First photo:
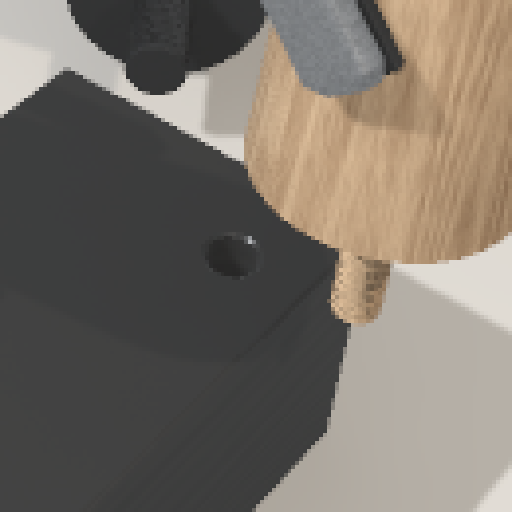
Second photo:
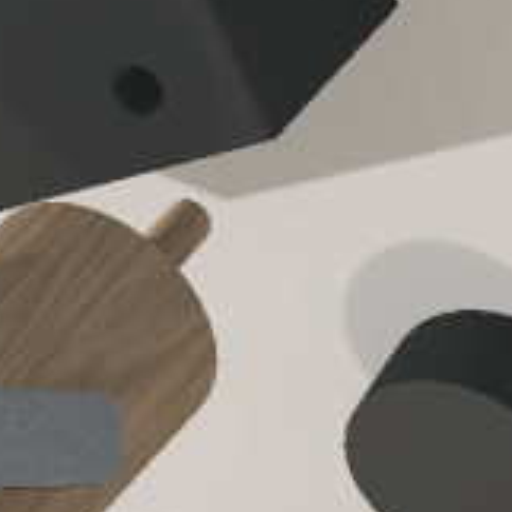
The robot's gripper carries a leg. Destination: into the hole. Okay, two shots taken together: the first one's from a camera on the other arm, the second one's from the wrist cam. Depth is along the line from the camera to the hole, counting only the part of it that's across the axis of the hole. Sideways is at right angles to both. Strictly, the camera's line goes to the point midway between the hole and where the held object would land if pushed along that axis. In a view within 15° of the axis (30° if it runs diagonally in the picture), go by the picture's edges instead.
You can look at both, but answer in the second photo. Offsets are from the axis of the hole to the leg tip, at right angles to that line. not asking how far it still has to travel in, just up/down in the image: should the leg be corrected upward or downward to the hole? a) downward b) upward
b

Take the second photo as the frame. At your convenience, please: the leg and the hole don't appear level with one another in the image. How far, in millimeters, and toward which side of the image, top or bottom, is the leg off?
Toward the bottom, 15.4 mm
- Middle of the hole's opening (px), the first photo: [233, 254]
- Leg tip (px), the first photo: [354, 307]
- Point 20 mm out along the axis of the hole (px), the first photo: [252, 130]
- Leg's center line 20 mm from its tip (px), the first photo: [383, 180]
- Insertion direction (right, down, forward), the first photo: [-0.02, 0.77, 0.64]
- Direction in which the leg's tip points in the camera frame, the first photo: [-0.02, 0.77, 0.64]
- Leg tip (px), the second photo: [192, 218]
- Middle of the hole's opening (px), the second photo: [138, 92]
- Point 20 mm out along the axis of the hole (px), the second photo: [48, 174]
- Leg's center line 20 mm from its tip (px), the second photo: [109, 307]
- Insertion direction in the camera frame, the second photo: [0.48, -0.62, 0.62]
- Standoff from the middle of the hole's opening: 2.2 mm
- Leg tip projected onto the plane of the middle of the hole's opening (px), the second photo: [200, 209]
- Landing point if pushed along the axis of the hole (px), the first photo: [351, 320]
